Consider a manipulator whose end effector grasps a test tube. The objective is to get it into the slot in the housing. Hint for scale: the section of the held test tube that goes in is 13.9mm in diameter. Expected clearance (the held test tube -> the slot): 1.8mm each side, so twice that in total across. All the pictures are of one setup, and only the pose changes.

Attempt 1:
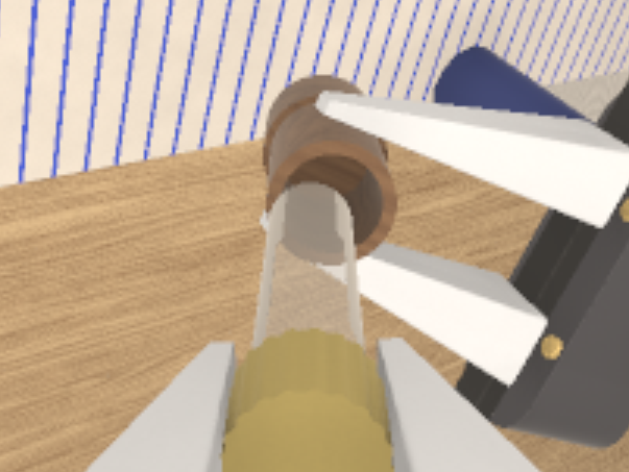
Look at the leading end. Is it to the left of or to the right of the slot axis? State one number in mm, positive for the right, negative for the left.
-3.9
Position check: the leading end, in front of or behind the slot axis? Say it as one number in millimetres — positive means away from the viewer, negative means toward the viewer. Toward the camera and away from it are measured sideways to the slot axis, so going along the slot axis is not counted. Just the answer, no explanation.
2.3
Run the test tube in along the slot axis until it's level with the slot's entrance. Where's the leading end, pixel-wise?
(310, 219)

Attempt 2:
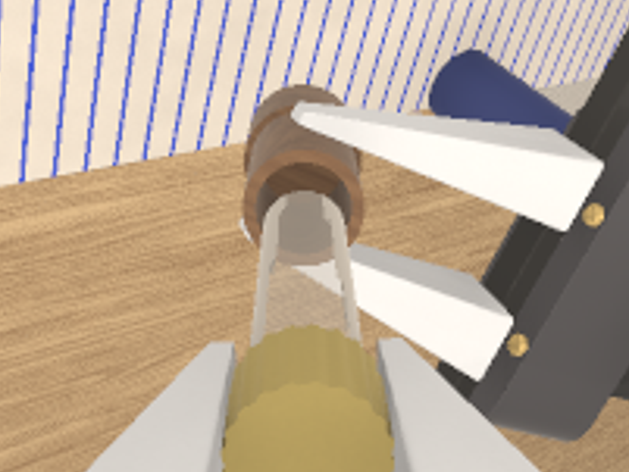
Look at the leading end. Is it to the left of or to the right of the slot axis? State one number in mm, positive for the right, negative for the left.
0.0
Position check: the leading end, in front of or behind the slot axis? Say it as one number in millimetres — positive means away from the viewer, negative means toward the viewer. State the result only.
0.0
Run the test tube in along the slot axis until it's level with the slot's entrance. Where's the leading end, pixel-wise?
(303, 209)

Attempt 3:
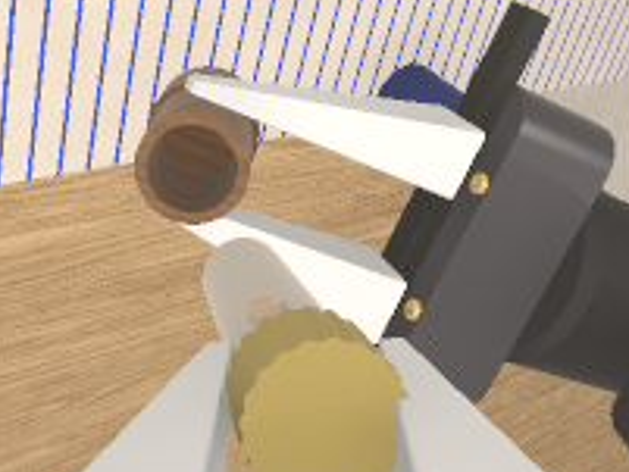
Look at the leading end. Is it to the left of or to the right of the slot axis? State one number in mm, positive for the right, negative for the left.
12.3
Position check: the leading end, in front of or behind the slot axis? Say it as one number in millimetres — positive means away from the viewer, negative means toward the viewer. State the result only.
10.6
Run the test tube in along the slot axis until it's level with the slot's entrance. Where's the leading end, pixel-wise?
(245, 232)

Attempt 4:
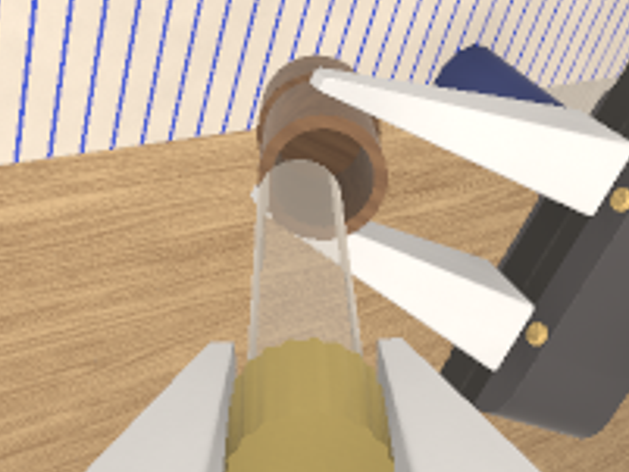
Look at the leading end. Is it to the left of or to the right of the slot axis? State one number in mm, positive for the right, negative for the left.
-4.1
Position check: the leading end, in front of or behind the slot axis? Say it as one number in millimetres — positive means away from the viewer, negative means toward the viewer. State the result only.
2.0
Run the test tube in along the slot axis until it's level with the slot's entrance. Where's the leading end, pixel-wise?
(299, 191)

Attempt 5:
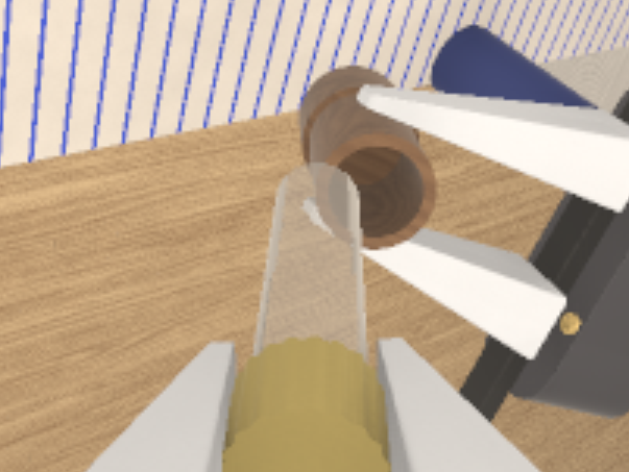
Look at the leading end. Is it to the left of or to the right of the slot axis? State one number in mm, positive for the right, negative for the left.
-10.3
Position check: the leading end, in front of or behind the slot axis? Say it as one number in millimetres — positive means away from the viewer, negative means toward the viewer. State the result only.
-5.3
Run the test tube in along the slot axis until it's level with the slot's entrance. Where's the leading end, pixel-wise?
(314, 178)

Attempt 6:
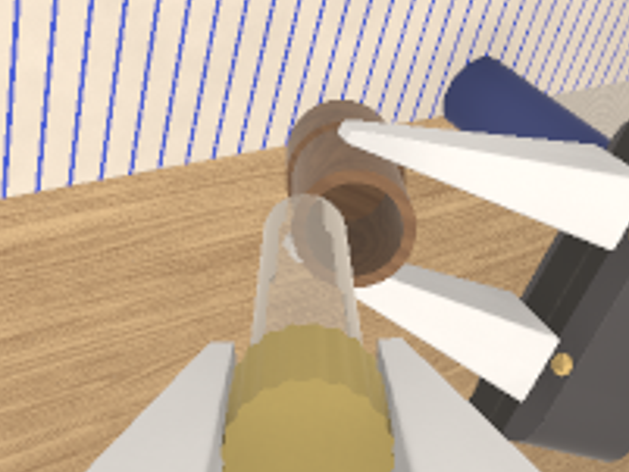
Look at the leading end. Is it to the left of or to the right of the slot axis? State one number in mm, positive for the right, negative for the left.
-8.6
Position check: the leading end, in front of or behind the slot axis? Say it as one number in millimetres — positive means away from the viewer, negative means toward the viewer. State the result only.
-2.6
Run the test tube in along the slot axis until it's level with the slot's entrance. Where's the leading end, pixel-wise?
(304, 221)
